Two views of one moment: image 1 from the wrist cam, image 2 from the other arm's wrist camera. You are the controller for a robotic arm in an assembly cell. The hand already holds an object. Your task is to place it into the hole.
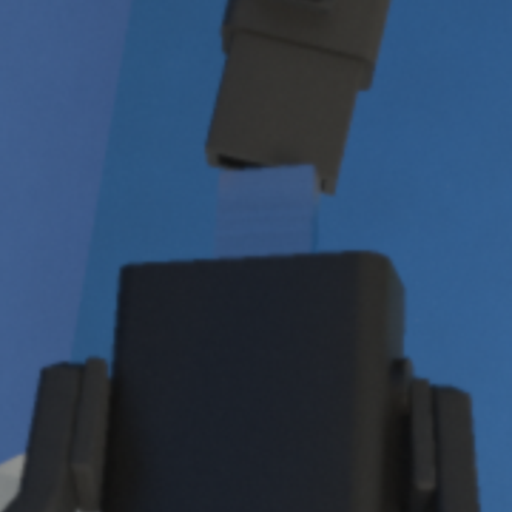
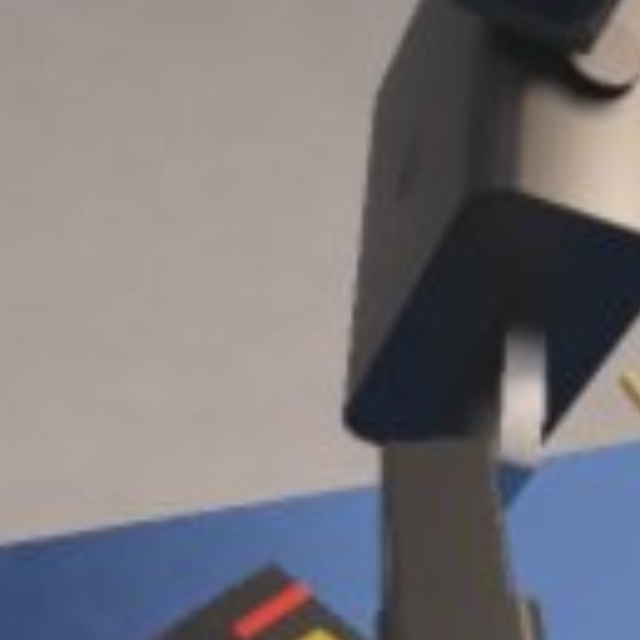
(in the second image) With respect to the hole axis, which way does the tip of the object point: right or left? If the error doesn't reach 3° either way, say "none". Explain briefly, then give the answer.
Tip at (488, 505)
30 mm back along its center line: (507, 186)
If it were straight, that would be at (449, 232)
The difference has a component of 62.1 px right
At about 12.37 px/mm, that's 62.1 / 12.37 = 5.0 mm
Its back end leans asin(5.0 / 30) = 10° that way, so its tip points left
=> left
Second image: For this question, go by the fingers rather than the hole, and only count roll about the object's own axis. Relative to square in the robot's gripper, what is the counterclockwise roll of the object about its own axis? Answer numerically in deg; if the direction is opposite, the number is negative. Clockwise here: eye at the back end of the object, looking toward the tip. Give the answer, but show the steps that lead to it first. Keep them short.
Across its tip, its midline runs from (469, 500) to (506, 510)
Square in the fingers, that would run from (468, 503) to (507, 506)
So it's rolled about 19° counterclockwise
=> 19
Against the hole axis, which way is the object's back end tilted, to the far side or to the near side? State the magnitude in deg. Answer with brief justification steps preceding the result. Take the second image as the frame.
Tip at (488, 505)
30 mm back along its center line: (507, 186)
If it were straight, that would be at (449, 232)
The difference has a component of 45.7 px to the near side
At about 10.02 px/mm, that's 45.7 / 10.02 = 4.6 mm
Its back end leans asin(4.6 / 30) = 9° that way, so its tip points to the far side
=> 9° to the near side
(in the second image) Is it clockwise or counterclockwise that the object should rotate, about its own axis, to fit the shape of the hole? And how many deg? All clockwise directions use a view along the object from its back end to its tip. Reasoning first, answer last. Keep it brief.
Across its tip, its midline runs from (469, 500) to (506, 510)
Matched to the hole, that would run from (468, 503) to (507, 506)
So it's rolled about 18° counterclockwise
=> 18° clockwise
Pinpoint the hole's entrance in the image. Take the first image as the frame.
(271, 172)
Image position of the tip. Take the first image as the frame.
(270, 173)
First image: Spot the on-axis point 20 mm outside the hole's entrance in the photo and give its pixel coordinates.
(235, 323)
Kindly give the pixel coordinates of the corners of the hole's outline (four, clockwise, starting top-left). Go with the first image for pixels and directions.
(216, 153), (325, 179), (323, 190), (218, 165)
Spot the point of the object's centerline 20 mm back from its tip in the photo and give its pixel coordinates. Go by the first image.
(261, 327)
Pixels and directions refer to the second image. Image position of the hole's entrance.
(434, 523)
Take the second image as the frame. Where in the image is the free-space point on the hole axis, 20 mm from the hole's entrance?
(411, 332)
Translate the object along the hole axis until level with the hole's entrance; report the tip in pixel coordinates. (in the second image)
(490, 519)
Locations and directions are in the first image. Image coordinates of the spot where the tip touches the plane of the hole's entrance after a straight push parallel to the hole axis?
(272, 162)
